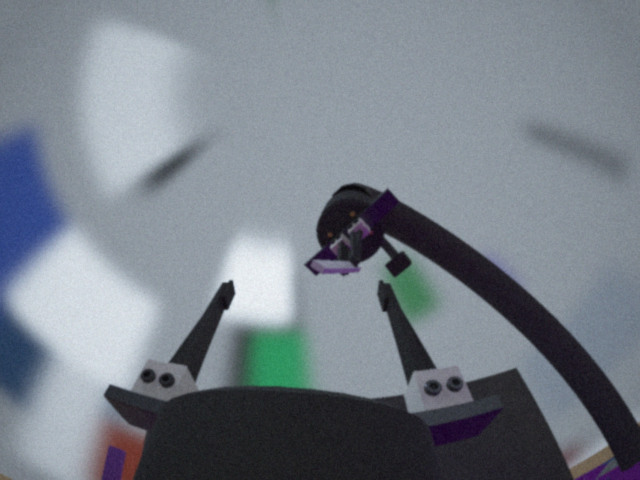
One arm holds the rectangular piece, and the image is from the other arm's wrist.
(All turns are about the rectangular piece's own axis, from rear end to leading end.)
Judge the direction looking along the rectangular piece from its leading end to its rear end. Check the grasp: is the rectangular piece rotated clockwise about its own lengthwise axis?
No

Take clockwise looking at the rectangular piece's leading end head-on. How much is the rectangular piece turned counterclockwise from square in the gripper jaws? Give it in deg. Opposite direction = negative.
22

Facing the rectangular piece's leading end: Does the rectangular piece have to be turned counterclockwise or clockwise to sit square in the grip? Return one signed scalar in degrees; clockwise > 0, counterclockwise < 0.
22

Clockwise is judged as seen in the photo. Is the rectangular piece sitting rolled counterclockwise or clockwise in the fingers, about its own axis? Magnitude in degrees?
Counterclockwise, 22°
